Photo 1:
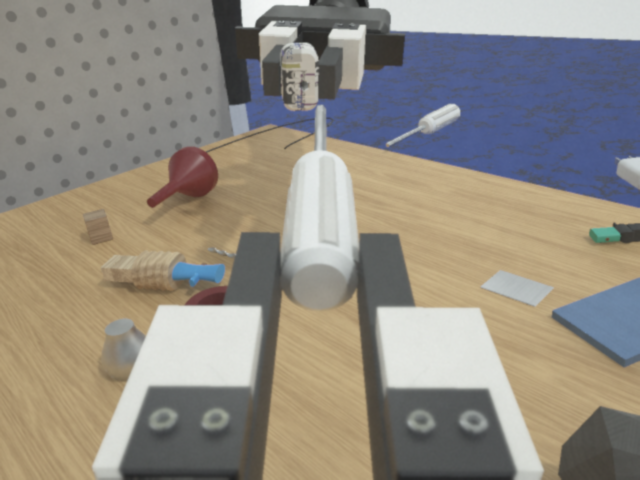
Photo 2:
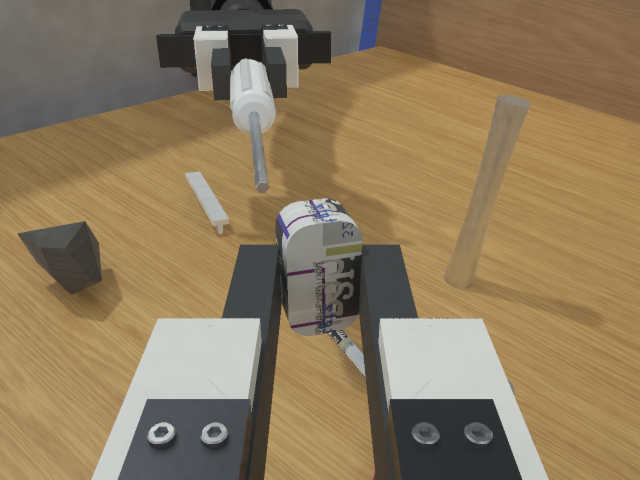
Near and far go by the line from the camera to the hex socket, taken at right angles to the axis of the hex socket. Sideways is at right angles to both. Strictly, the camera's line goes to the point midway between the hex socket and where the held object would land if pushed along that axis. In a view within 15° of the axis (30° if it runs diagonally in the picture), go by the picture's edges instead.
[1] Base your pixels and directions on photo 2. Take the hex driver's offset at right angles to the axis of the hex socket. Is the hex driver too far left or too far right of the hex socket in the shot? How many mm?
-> Left, 2 mm

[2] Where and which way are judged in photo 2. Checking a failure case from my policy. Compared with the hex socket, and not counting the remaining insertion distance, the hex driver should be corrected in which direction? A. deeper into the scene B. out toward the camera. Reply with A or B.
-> A

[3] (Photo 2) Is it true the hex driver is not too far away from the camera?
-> Yes

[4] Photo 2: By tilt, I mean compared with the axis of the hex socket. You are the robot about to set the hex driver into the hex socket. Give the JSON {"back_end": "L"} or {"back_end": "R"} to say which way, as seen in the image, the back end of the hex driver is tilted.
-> {"back_end": "R"}

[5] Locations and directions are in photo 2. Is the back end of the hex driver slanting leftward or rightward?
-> It slants rightward.
